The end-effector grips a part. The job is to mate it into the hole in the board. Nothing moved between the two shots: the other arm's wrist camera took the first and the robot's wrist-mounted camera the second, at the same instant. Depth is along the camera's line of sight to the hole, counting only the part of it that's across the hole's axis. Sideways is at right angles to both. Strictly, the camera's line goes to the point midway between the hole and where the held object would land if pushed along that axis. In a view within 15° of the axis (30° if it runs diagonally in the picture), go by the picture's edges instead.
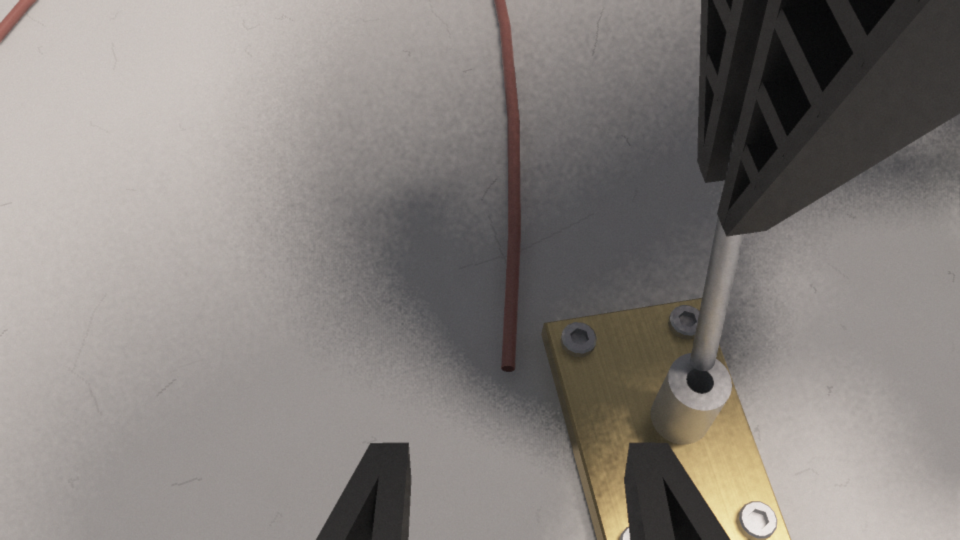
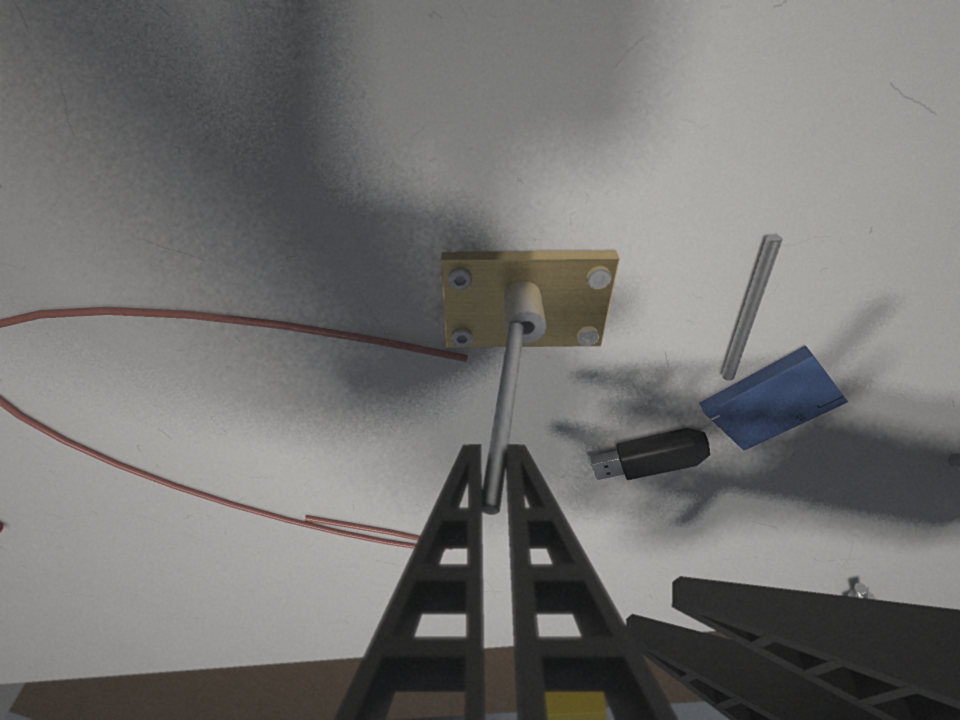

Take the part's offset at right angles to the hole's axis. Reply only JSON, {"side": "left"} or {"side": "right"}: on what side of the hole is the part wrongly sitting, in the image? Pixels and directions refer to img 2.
{"side": "left"}
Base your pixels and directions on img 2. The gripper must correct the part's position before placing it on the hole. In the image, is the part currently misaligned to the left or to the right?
To the left
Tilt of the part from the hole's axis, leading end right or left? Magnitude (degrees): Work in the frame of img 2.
right, 9.5°
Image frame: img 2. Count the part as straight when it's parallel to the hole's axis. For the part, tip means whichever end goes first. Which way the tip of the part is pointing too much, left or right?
It points too much to the right.
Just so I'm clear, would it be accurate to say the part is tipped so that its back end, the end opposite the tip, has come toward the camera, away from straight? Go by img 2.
No
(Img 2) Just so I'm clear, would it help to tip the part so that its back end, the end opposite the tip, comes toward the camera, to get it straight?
Yes
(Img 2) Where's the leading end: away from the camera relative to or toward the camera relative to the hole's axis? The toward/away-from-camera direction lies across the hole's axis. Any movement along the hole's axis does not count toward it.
toward
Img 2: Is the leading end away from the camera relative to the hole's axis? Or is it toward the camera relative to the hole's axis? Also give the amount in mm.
toward, 1.4 mm
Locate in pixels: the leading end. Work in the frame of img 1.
x=702, y=362
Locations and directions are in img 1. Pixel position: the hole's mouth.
x=700, y=381
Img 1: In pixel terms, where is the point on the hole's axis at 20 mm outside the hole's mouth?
x=730, y=326
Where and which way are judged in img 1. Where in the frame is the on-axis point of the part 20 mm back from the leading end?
x=717, y=291
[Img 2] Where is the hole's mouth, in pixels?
x=526, y=327
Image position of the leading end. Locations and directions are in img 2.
x=516, y=327
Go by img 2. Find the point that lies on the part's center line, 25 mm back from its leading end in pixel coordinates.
x=506, y=395
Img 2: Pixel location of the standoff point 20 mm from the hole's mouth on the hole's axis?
x=532, y=376
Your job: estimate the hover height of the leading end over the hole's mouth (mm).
1.4 mm
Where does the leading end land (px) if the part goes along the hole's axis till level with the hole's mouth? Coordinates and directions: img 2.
x=516, y=324
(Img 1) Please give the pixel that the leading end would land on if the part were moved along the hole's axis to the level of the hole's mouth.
x=700, y=365
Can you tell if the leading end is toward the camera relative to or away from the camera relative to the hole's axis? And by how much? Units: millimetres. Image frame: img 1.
away, 2.8 mm
